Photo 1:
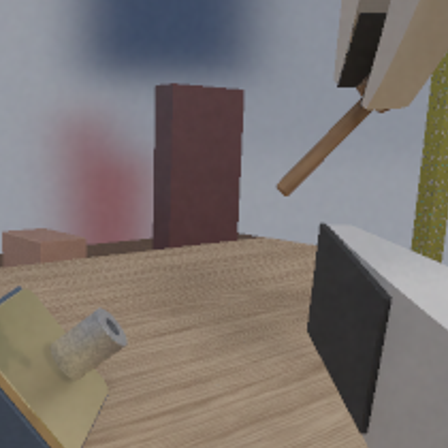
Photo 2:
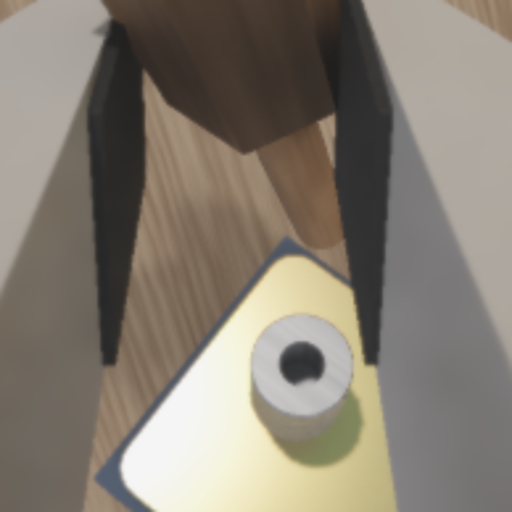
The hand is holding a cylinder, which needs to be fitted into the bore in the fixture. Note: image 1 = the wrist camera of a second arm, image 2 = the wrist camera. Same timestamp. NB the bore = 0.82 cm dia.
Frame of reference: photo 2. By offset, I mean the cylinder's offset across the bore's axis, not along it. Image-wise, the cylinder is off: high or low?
Low

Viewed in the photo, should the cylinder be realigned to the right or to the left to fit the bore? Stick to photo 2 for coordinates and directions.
Right

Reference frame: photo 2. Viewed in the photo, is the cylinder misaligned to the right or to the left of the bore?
Left

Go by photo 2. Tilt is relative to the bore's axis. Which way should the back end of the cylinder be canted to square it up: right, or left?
It should be canted right.

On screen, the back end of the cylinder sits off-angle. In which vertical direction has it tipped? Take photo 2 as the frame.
Down
